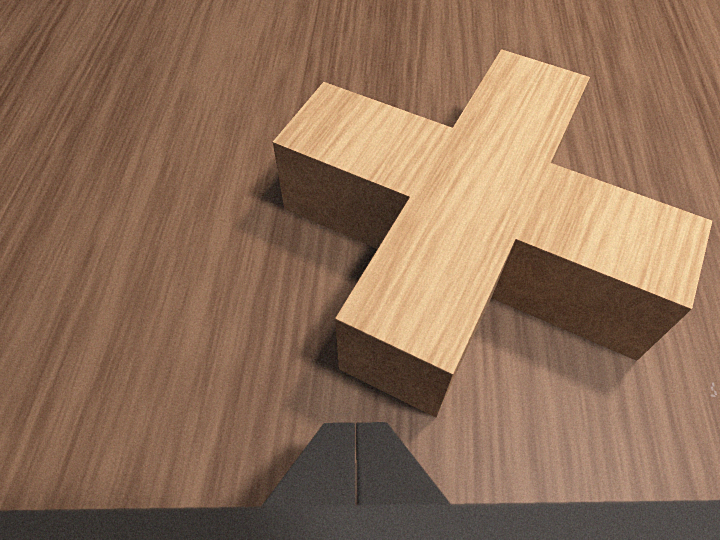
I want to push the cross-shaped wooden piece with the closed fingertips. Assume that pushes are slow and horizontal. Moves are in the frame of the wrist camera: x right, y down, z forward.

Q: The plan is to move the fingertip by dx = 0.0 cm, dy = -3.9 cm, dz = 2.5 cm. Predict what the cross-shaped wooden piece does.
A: It slides, and turns clockwise by about 15° (seen from above).

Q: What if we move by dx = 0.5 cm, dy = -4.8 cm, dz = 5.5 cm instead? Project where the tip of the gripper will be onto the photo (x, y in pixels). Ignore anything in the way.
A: [372, 220]
